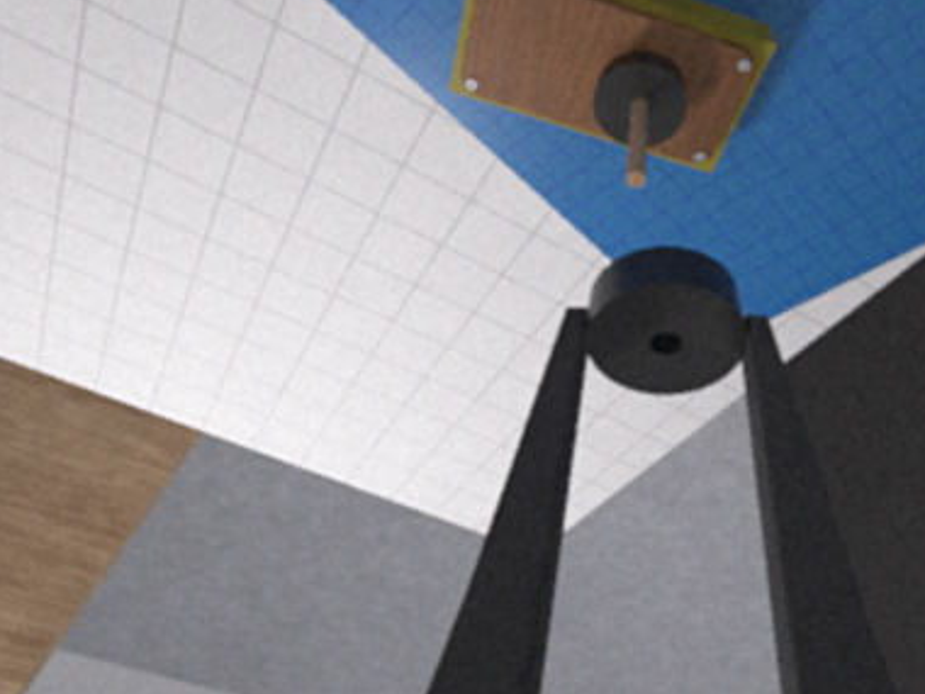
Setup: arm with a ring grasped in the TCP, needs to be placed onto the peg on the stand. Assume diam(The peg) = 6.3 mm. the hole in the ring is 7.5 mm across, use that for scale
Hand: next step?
Swing the ring's rear end 3° to the left, pivoting on its leading end. Shift the ring 9 mm to the left and 1 mm further from the camera. Then guide it straight on.
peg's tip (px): (635, 179)
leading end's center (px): (663, 303)
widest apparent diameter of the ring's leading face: 150 px
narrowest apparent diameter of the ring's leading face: 109 px
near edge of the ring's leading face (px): (666, 244)
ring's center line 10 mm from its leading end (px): (665, 335)
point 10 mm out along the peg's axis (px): (634, 198)
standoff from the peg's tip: 54 mm
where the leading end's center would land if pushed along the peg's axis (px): (663, 177)
